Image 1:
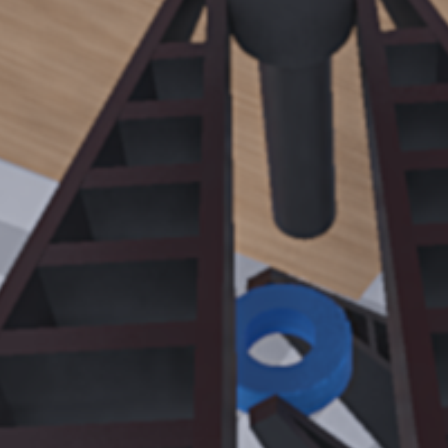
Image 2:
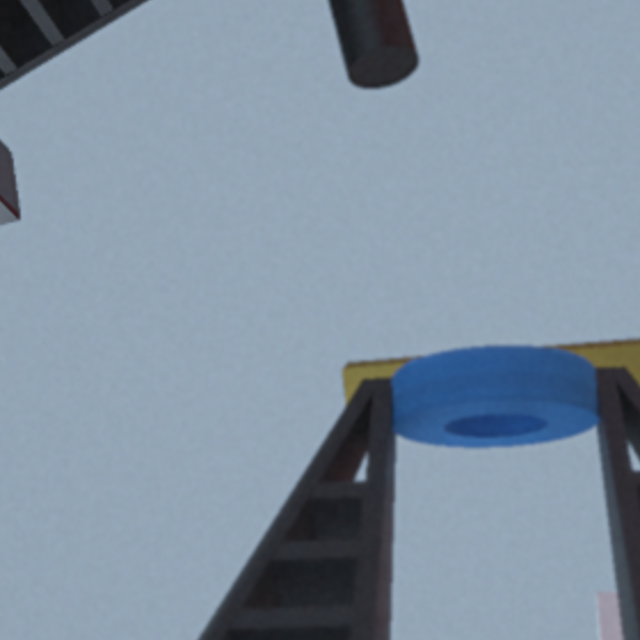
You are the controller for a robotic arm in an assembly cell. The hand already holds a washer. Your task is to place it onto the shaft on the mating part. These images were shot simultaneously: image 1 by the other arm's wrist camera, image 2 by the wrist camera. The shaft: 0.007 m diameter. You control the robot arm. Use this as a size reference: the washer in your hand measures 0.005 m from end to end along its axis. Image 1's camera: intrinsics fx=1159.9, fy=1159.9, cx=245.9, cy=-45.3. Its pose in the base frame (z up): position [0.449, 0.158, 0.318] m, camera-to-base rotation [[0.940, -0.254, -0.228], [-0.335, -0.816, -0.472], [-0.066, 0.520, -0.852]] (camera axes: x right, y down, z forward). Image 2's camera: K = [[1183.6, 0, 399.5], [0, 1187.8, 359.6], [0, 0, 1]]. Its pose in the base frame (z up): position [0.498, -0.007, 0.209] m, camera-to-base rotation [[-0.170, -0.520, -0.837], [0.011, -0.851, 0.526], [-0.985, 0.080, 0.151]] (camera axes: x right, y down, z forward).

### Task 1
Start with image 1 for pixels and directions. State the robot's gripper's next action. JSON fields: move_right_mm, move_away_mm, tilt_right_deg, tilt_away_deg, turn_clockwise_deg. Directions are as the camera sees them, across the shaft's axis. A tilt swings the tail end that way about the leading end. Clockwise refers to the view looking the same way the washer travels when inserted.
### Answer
{"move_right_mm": 4.0, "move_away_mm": -2.6, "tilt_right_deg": 0, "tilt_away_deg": 12, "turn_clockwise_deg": 0}
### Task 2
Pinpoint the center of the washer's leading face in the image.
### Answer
(279, 335)
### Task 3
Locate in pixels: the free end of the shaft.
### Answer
(304, 212)
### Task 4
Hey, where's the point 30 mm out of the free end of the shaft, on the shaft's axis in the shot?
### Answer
(313, 351)
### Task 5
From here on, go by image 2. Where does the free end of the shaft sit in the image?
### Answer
(383, 68)
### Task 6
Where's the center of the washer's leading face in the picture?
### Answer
(493, 373)
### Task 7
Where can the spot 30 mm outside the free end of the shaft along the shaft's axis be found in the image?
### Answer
(462, 365)
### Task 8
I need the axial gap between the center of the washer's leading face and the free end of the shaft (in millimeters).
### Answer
30.3 mm
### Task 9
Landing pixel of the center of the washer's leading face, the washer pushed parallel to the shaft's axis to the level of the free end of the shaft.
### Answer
(413, 83)
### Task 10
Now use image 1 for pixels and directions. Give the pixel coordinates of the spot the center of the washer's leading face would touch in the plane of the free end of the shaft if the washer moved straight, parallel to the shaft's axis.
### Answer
(265, 195)
